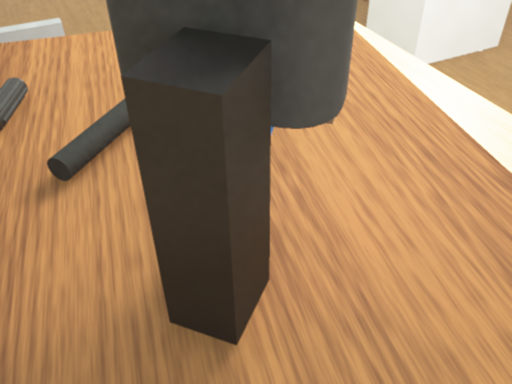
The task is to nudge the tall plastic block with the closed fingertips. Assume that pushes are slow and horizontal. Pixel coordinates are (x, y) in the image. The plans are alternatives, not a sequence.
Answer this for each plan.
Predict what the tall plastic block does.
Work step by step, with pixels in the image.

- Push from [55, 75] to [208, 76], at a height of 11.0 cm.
Center of mass: [213, 202]
The push is 11.0 cm up, and the edge of the base is 1.8 cm past the center of mass.
Tipping takes table friction over about 0.2, and most tables have more.
Answer: It starts to tip over.

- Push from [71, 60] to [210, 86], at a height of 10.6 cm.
Center of mass: [213, 202]
The push is 10.6 cm up, and the edge of the base is 1.6 cm past the center of mass.
Tipping takes table friction over about 0.2, and most tables have more.
Answer: It starts to tip over.
